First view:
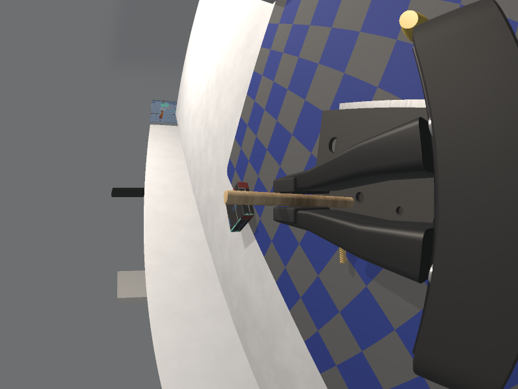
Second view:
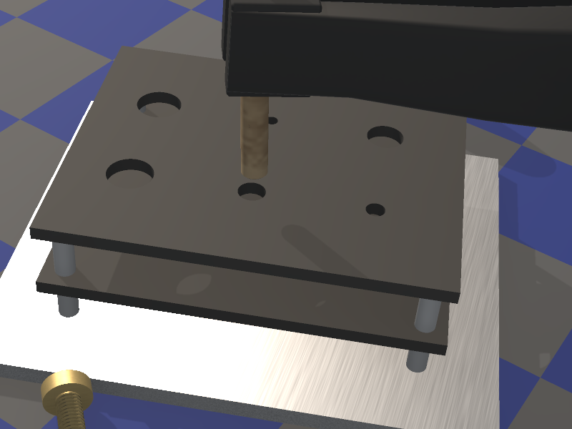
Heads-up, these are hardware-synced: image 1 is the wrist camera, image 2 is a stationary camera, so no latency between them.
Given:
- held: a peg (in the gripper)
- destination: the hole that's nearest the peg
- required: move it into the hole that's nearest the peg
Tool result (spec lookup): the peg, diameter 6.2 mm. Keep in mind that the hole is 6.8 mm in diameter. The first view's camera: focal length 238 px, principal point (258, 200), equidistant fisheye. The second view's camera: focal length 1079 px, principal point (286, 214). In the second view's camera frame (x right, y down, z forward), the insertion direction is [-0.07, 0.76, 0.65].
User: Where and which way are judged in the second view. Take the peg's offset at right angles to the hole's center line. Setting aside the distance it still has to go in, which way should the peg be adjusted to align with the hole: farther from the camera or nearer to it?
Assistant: Farther
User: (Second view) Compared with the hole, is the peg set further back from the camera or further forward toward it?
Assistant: Further forward
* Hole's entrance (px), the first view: (359, 197)
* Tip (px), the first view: (350, 202)
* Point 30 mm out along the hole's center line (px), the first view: (324, 196)
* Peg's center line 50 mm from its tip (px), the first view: (276, 199)
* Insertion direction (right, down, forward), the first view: [0.90, 0.00, 0.44]
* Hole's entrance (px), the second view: (251, 191)
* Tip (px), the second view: (254, 172)
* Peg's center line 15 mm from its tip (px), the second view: (254, 118)
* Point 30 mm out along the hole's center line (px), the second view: (258, 86)
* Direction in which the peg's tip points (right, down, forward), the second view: [-0.02, 0.78, 0.62]
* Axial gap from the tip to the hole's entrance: 8.5 mm
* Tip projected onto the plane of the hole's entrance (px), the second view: (252, 200)
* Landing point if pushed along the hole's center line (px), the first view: (359, 202)
